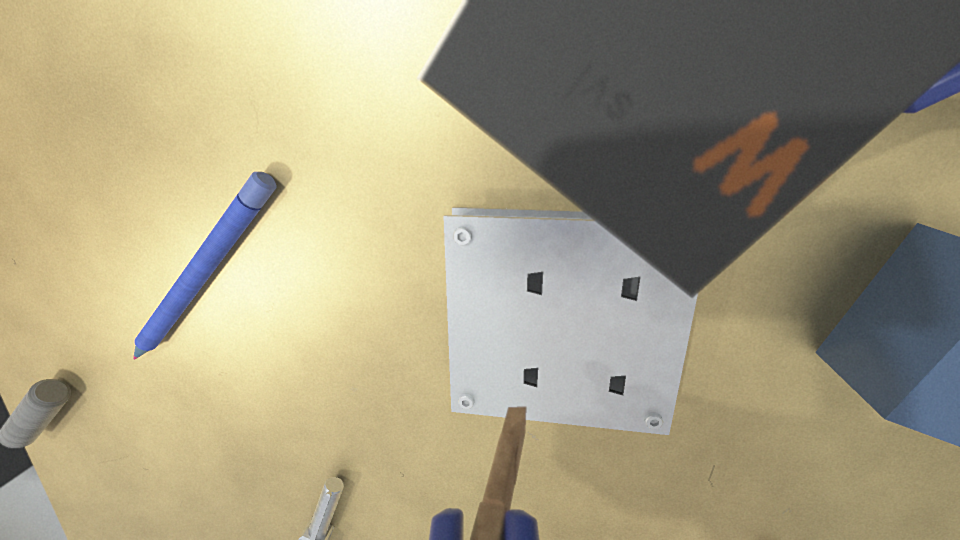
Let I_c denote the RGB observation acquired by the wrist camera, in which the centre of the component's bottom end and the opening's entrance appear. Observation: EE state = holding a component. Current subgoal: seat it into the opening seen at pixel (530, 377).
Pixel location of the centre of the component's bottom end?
(517, 417)

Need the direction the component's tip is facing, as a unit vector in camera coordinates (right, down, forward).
[0.23, -0.37, 0.90]

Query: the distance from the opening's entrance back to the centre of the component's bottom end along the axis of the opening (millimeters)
46.3 mm

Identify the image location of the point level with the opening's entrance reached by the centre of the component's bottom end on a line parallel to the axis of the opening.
(530, 315)

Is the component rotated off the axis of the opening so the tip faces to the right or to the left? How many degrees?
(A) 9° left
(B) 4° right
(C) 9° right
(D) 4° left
B

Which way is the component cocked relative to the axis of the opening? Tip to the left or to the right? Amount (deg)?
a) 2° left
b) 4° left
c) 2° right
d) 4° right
d

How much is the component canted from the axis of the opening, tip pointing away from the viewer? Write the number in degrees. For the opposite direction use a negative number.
0

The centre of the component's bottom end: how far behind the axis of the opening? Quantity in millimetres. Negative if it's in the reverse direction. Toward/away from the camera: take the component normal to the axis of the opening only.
-21.9

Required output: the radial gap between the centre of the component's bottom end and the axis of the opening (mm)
22.0 mm
